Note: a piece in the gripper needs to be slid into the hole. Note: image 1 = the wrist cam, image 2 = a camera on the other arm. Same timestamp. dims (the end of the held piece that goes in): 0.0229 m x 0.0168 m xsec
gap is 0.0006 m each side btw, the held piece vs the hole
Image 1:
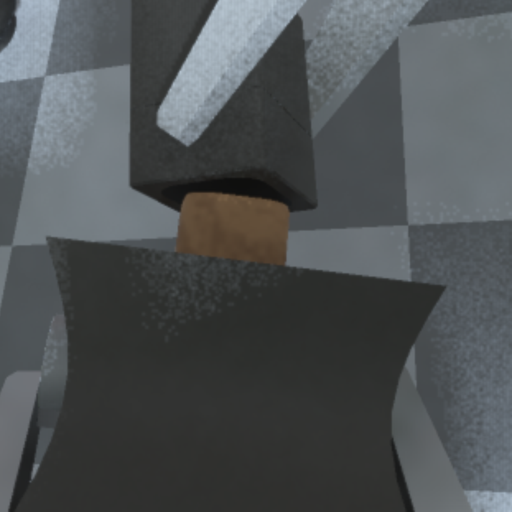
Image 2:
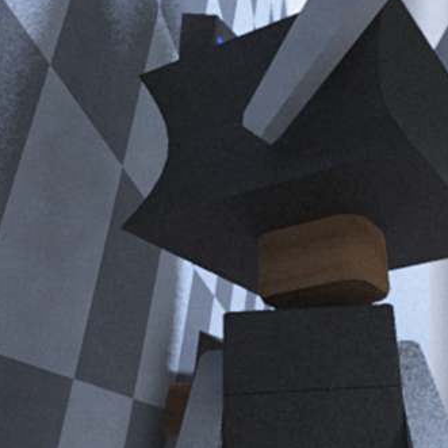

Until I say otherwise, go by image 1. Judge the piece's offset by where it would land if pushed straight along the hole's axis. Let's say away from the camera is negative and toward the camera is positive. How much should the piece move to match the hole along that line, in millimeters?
-3.7 mm
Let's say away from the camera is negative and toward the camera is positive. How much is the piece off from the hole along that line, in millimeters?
+3.7 mm
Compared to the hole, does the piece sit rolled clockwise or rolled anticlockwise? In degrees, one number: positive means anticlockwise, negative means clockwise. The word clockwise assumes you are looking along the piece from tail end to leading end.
-27
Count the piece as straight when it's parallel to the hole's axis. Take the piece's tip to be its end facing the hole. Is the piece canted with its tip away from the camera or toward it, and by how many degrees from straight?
Tip toward the camera, 3°
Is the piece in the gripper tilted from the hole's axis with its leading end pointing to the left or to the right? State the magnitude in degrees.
right, 8 degrees
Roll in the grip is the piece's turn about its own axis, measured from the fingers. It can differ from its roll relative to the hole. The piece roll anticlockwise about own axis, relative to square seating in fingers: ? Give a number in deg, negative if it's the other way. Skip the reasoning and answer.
-4
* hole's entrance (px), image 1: [228, 198]
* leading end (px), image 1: [232, 209]
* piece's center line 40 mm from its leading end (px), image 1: [206, 478]
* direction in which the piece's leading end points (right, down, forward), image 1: [0.11, -0.93, 0.35]
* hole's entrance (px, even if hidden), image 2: [308, 316]
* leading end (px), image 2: [325, 298]
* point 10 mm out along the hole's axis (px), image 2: [305, 262]
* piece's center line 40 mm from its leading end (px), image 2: [314, 117]
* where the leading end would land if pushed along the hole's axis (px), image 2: [326, 314]
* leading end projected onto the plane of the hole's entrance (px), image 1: [231, 192]
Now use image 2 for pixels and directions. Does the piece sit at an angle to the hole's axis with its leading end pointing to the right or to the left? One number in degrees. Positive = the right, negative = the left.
0
